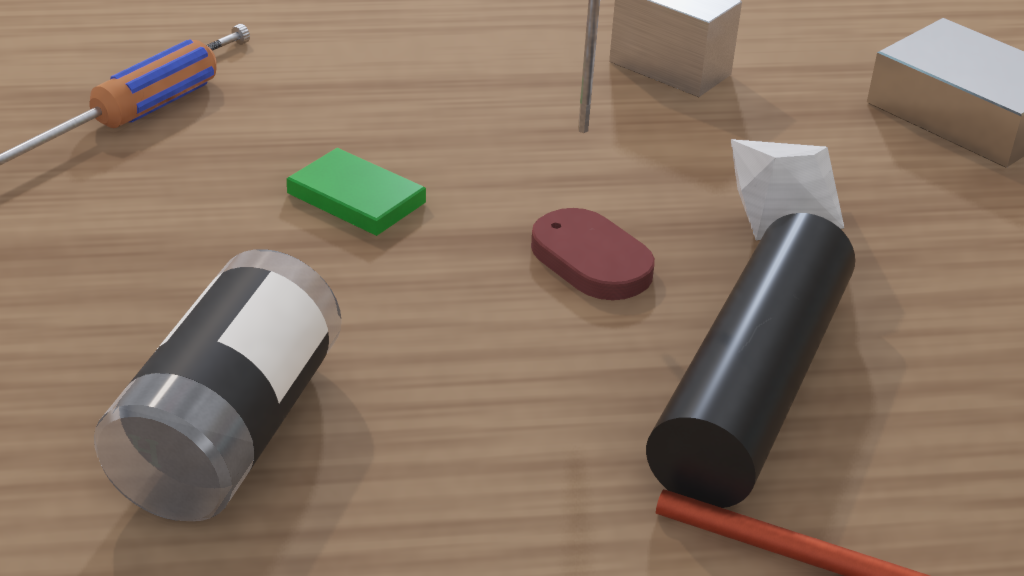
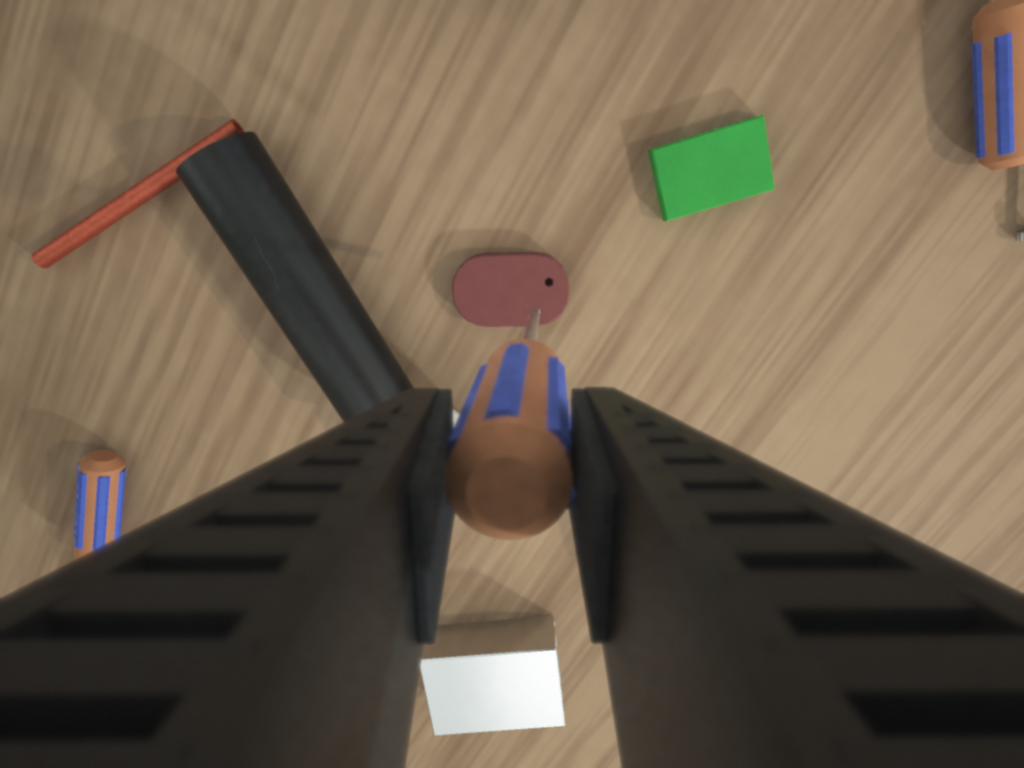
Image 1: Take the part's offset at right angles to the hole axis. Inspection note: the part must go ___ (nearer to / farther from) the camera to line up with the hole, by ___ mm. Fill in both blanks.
Farther from, 2.6 mm
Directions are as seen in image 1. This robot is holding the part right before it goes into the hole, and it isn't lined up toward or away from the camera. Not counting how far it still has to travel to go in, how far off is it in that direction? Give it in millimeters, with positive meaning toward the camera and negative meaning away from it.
+2.6 mm
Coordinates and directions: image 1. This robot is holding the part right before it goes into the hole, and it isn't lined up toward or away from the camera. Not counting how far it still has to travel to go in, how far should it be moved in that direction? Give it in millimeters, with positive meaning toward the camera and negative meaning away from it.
-2.6 mm
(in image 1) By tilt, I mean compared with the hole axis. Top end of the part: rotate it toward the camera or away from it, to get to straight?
Away
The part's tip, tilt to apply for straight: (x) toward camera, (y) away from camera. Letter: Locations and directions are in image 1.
x
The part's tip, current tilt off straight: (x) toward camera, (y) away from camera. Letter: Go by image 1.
y
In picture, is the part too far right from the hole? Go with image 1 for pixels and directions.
Yes
